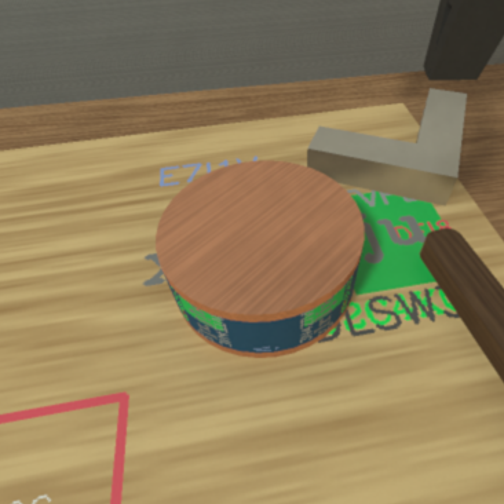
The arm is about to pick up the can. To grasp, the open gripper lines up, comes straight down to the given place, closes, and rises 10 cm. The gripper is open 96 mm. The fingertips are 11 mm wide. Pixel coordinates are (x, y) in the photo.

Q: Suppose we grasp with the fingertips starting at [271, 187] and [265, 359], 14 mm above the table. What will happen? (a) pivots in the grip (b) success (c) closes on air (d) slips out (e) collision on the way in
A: b
